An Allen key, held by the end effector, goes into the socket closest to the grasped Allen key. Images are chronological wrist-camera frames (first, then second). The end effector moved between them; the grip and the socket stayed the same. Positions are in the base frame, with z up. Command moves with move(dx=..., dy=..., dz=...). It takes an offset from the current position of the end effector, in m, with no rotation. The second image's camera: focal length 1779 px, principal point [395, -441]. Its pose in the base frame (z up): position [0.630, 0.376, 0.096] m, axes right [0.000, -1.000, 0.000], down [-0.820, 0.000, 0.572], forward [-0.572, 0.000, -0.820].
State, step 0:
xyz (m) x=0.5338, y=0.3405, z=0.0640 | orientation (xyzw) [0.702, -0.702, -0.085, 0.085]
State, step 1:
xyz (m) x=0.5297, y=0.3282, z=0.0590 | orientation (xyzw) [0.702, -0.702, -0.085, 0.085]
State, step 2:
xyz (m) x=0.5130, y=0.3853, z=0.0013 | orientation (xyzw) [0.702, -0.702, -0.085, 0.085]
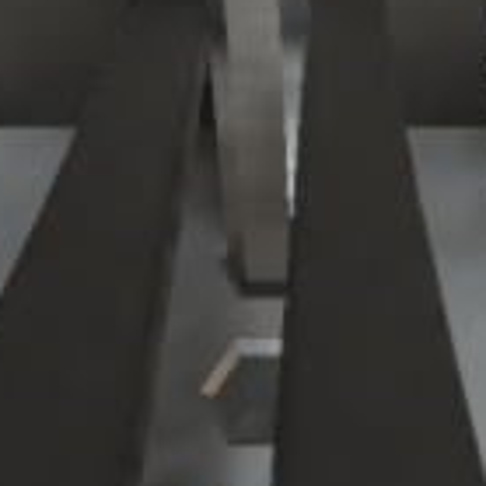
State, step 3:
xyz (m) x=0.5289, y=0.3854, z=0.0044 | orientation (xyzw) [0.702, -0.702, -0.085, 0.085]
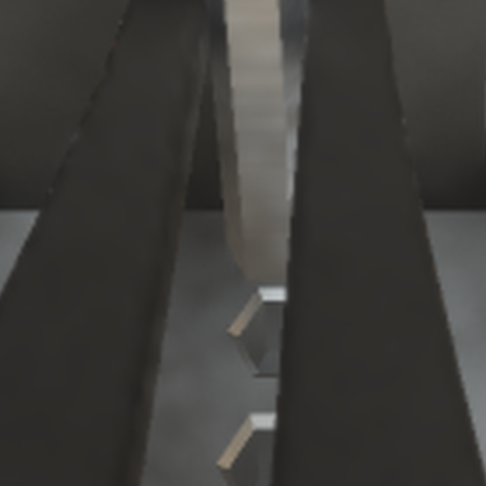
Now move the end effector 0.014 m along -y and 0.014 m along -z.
move(dx=0.0000, dy=-0.0140, dz=-0.0140)

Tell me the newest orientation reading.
[0.702, -0.702, -0.085, 0.085]
